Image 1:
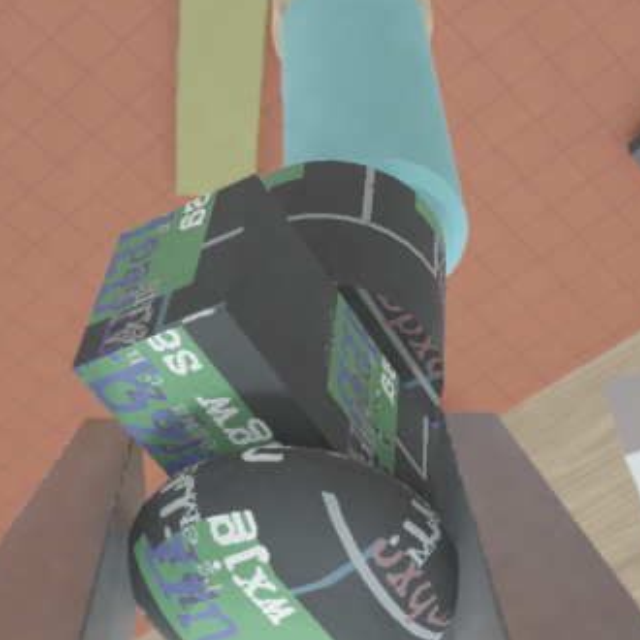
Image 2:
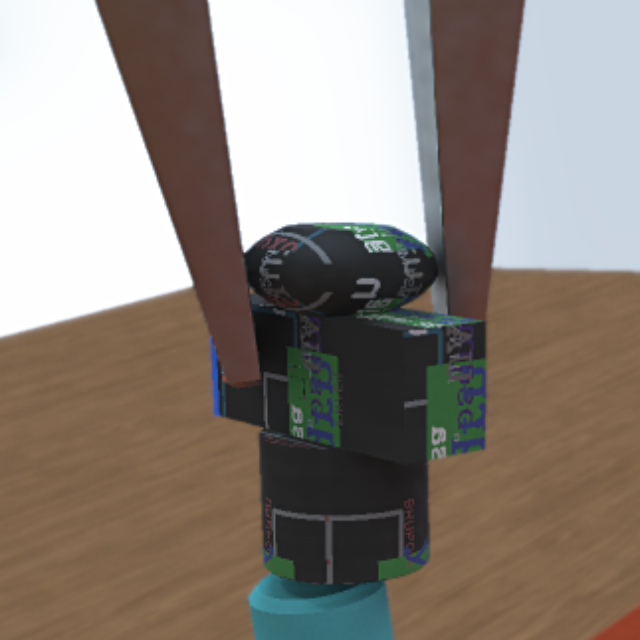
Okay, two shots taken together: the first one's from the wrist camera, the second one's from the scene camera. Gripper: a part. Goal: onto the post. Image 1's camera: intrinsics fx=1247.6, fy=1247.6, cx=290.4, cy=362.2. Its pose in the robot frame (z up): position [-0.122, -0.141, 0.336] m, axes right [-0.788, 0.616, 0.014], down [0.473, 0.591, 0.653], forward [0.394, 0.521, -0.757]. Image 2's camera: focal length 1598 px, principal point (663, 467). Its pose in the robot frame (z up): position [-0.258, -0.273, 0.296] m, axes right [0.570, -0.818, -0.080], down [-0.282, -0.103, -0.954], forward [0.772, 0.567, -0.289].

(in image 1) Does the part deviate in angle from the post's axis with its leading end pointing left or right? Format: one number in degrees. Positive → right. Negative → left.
7
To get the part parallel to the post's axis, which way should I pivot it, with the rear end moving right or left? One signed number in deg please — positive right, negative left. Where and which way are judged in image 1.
7
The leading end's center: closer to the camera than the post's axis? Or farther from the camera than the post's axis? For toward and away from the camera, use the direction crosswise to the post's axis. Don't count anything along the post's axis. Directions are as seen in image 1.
closer
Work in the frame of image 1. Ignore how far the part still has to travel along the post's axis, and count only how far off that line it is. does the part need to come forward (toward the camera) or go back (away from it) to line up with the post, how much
back, 0.8 mm
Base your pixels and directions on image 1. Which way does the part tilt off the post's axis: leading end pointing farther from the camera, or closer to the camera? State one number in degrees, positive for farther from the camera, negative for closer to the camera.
-1
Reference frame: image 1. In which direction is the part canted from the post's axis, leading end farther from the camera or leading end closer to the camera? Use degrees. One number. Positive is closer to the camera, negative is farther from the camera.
1
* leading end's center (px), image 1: (333, 253)
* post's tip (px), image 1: (377, 244)
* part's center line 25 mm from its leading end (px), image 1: (317, 381)
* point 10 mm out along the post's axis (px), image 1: (382, 288)
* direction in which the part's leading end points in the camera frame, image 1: [0.10, -0.68, 0.73]
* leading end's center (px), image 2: (347, 560)
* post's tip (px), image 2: (315, 578)
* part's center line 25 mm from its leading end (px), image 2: (344, 428)
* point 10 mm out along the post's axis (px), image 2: (308, 527)
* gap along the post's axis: 2.4 mm
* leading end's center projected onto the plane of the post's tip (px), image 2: (349, 572)
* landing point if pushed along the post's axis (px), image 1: (332, 243)
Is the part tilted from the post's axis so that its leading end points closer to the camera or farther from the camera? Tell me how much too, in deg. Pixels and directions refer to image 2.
2 deg closer
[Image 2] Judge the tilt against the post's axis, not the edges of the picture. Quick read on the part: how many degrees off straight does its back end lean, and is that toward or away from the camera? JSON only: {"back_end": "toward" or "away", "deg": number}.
{"back_end": "away", "deg": 2}
